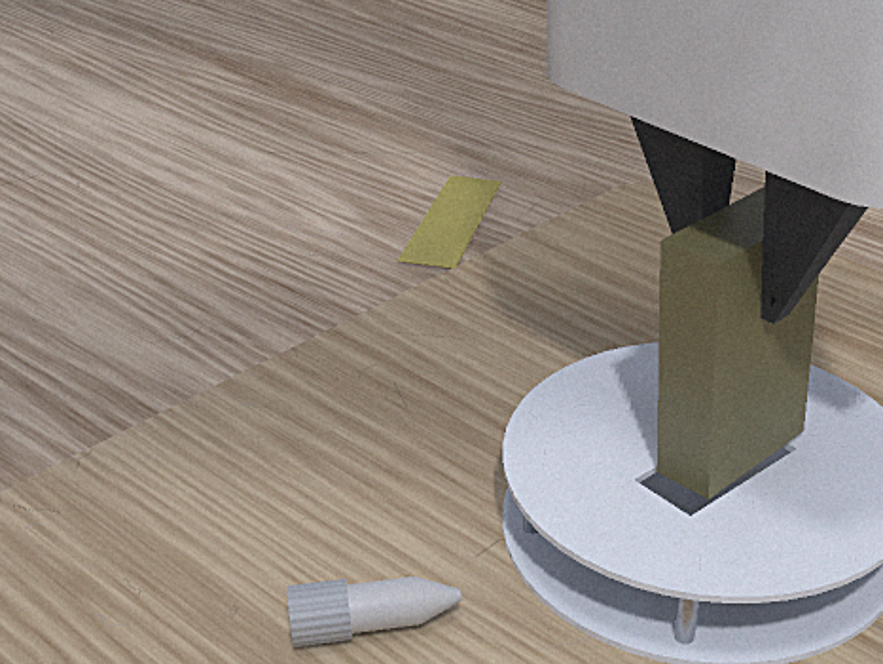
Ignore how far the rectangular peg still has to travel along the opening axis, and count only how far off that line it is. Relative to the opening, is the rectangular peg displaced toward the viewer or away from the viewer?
Away from the viewer
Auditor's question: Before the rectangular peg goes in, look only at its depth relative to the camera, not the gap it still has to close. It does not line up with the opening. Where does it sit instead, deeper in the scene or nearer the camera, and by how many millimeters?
Deeper in the scene, 5 mm
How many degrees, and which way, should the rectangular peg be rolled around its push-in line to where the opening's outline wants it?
2° clockwise.
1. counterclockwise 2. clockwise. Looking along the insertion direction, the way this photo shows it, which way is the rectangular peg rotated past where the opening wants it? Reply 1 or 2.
1
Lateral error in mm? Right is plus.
3 mm
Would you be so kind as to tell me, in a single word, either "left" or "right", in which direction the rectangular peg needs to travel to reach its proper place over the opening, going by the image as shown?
left
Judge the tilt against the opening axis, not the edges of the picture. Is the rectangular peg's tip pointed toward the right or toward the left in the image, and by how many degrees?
Toward the right, 4°
